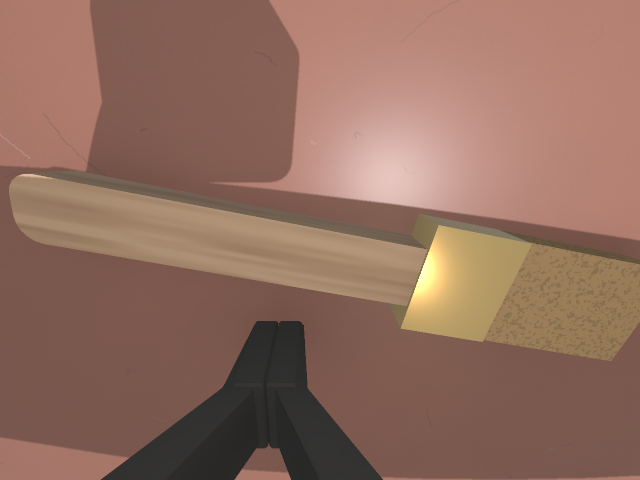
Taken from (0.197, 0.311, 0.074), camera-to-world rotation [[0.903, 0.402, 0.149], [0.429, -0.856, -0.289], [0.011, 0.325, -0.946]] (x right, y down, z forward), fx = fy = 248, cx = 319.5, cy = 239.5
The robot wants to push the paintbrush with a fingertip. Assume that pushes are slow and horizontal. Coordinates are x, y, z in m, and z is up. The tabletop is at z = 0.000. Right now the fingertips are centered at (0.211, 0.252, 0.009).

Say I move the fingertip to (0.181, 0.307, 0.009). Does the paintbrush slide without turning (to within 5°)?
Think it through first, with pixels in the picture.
The push goes from (280, 347) to (248, 140).
In the picture, it goes mostly up.
The center of mass is at (391, 266). Projected to the push's height, it's at (394, 270).
The push's line passes left of the center of mass.
Pushing up, left of the center of mass, turns it clockwise.
Answer: No.
